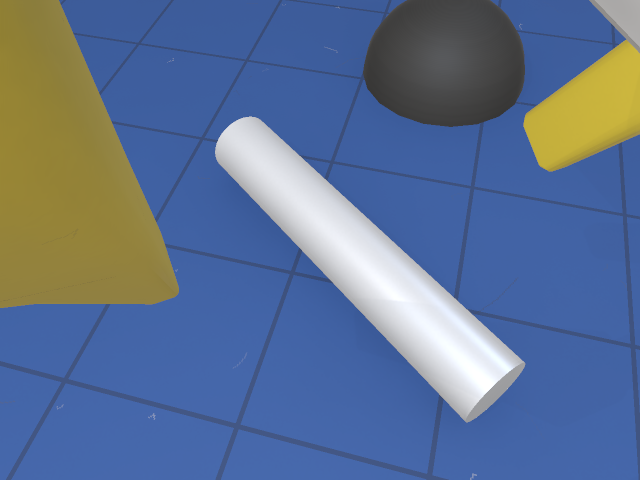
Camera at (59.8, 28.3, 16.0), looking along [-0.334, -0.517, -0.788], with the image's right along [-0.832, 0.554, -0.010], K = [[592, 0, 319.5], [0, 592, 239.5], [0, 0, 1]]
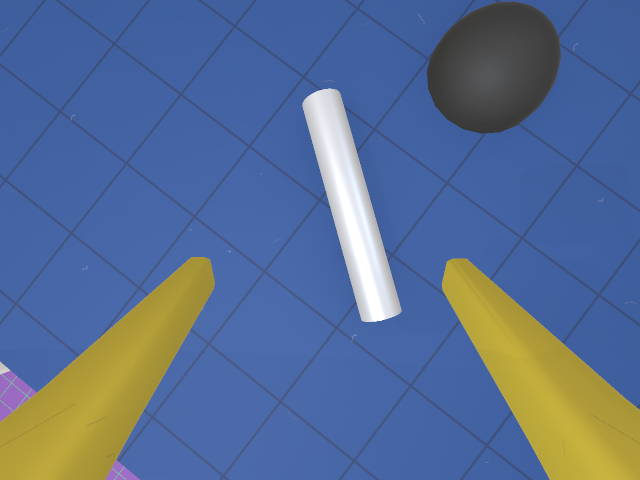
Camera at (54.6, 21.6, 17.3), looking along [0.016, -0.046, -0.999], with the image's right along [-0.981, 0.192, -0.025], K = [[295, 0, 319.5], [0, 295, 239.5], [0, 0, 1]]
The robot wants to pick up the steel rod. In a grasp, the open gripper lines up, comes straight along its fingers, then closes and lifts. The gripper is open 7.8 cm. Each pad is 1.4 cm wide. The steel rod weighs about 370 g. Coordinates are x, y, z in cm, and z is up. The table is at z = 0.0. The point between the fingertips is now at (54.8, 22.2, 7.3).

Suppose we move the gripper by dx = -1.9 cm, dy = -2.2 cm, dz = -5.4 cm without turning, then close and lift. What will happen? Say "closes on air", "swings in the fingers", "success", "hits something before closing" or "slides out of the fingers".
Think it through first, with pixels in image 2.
Open fingertips: (281, 217) and (431, 217)
Their height above the table: 2.0 cm
Way in: clear.
The fingers overlap it by 0.7 cm from their tips.
They meet a corner or a slope.
That's too steep for friction to hold.
Answer: slides out of the fingers

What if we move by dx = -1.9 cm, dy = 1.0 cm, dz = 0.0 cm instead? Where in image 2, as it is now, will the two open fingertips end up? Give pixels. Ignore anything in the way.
(273, 289) and (507, 291)
